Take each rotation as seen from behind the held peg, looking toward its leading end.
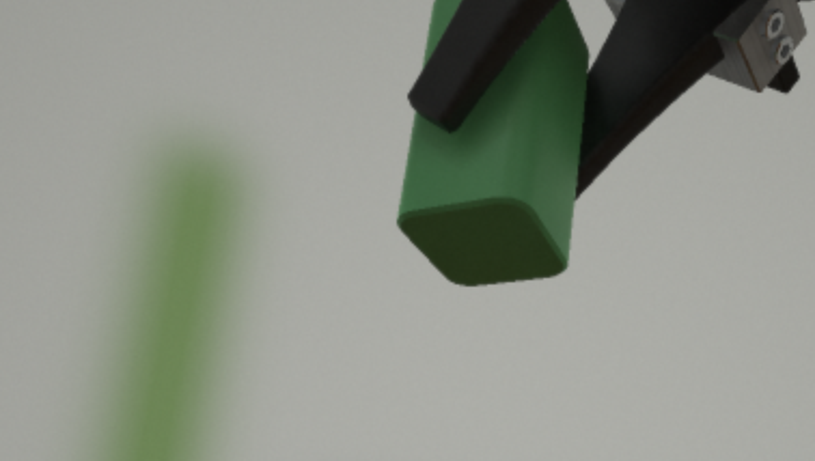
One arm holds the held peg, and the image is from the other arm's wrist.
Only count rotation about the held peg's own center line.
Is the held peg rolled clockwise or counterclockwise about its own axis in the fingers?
counterclockwise
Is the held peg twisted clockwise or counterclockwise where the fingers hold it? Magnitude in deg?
9° counterclockwise
